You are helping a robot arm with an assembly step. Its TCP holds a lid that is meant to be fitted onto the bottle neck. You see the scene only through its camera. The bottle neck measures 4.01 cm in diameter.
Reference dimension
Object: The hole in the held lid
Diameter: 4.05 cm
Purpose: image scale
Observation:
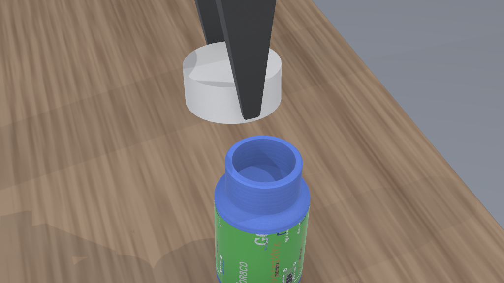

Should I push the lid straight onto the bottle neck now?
No. Swing the lid's back end 2° to the right and 7° toward the viewer, pivoting on its bottom. Move the lid 16 mm to the right and 6 mm away from the viewer. Then push it straight on.
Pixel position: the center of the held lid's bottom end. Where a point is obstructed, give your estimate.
(233, 98)
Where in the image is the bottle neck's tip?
(263, 159)
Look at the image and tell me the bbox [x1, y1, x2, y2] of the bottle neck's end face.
[226, 135, 301, 186]
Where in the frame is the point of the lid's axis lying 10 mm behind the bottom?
(232, 79)
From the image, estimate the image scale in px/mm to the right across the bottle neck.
1.9
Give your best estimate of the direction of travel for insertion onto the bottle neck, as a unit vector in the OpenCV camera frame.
[-0.02, 0.75, 0.66]
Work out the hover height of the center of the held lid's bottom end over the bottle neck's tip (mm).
44 mm
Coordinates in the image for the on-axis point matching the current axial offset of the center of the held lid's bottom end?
(267, 90)
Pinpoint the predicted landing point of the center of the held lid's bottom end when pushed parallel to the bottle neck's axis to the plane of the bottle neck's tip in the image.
(233, 167)
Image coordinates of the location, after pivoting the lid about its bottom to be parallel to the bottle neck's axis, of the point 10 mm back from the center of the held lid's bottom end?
(233, 81)
